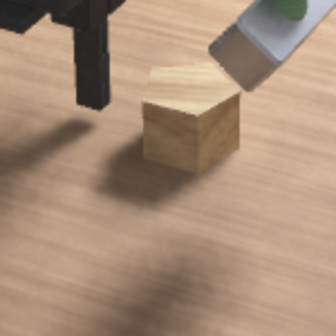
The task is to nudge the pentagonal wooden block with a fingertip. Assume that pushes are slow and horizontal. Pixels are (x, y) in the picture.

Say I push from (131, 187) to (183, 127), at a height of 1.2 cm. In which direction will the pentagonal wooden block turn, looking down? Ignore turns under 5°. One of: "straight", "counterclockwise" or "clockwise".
straight
